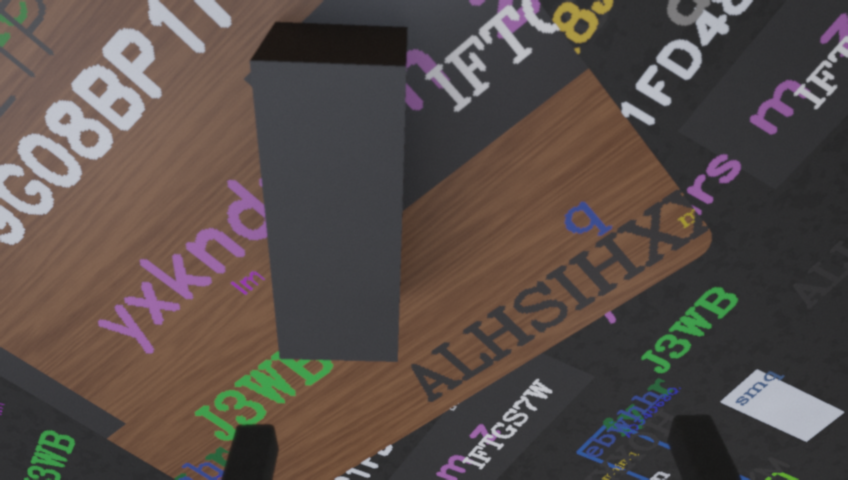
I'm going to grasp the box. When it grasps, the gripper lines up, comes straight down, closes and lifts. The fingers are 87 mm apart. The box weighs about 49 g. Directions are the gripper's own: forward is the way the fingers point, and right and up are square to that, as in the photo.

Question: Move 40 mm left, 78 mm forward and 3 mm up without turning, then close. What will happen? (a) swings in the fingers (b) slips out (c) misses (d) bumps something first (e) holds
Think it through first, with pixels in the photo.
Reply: Open fingertips: (192, 237) and (466, 231)
Their height above the table: 44 mm
Way in: clear.
Between the pads: nothing. They close 3 mm short of it.
Answer: c

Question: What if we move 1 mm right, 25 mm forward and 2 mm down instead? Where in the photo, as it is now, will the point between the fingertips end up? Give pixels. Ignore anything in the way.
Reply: (468, 360)

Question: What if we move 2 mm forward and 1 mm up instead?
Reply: (472, 423)

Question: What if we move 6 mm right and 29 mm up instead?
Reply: (505, 331)

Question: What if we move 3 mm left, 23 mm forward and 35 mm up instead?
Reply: (453, 244)
